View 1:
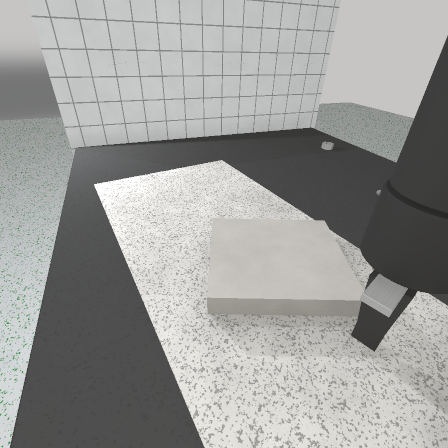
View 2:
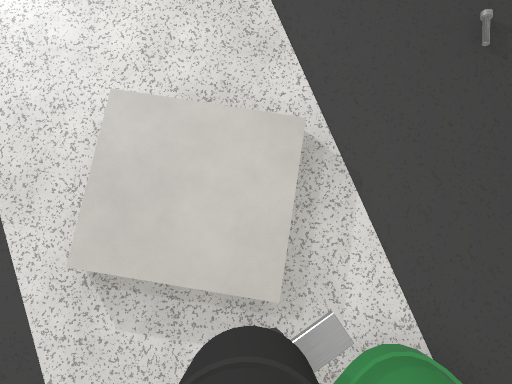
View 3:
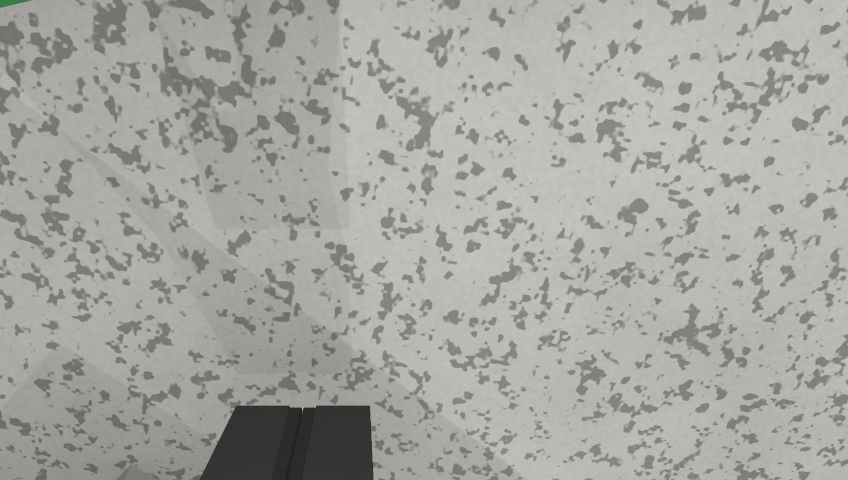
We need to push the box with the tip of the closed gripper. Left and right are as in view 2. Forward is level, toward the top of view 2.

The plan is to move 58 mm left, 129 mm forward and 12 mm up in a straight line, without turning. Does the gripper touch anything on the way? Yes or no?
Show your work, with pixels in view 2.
Path of the gripper's tip: (252, 344) to (174, 166)
Height above the table: 15 mm to 26 mm
After 22 mm, a finger hits the box at (242, 296).
Answer: Yes
